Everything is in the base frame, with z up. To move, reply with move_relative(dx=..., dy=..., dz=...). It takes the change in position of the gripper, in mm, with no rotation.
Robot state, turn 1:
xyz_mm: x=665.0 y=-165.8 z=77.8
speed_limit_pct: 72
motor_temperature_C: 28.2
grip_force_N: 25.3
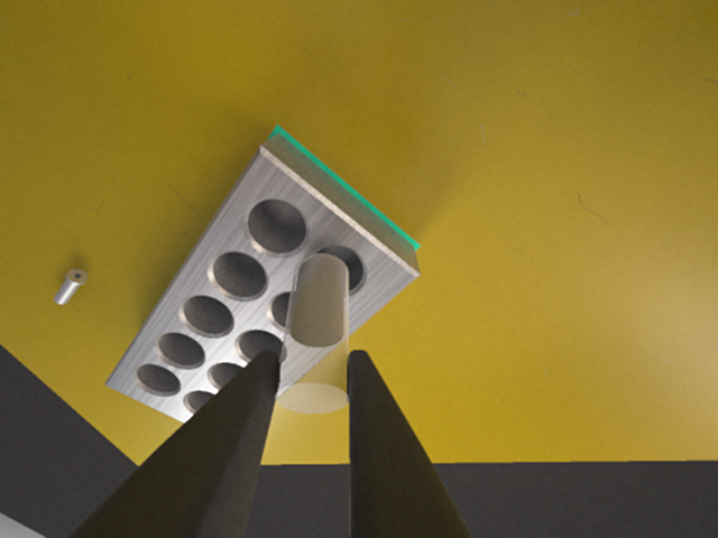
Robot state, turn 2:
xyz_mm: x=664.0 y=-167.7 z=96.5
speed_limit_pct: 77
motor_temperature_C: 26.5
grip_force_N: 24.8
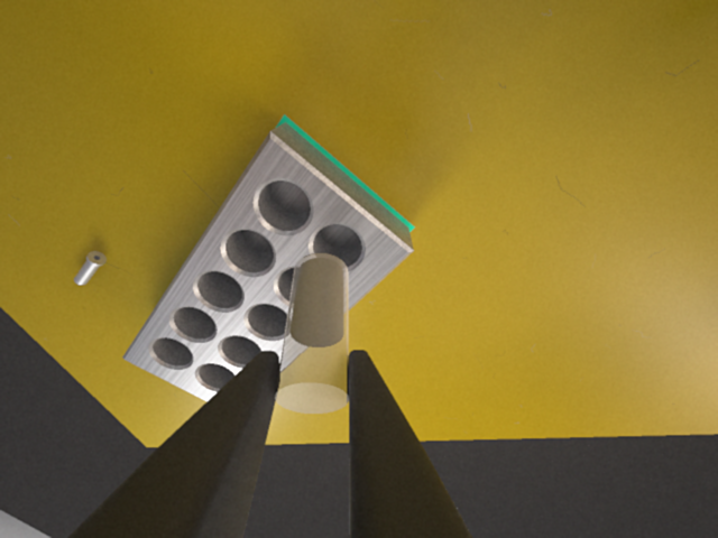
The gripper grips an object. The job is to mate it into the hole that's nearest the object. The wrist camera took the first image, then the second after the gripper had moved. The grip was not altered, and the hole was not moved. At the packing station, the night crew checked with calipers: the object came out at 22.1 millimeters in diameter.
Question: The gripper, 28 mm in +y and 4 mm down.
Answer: move_relative(dx=0.0, dy=28.0, dz=-4.0)
